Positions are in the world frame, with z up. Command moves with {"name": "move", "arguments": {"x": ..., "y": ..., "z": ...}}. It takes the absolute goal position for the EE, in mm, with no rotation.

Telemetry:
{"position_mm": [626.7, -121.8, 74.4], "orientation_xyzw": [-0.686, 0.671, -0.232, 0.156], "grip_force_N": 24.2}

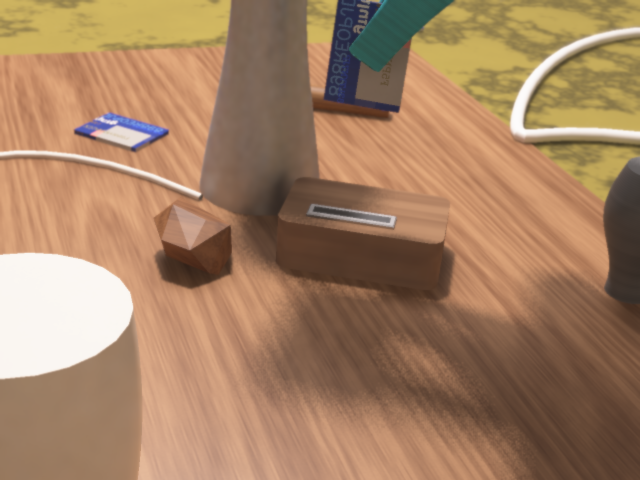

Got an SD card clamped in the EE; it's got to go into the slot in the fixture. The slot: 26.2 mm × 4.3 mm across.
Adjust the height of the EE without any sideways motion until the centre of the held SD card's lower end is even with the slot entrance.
{"name": "move", "arguments": {"x": 626.7, "y": -121.8, "z": 34.3}}

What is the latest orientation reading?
[-0.686, 0.671, -0.232, 0.156]
